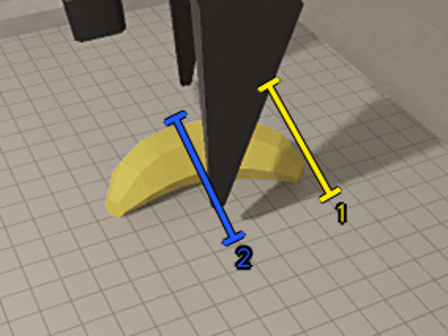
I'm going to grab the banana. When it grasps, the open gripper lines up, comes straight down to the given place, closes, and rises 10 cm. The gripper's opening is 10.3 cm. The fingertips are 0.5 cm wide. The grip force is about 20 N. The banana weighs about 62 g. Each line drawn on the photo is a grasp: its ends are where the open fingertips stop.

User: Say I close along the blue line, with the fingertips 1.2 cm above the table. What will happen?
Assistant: It's held firmly, and lifts cleanly.
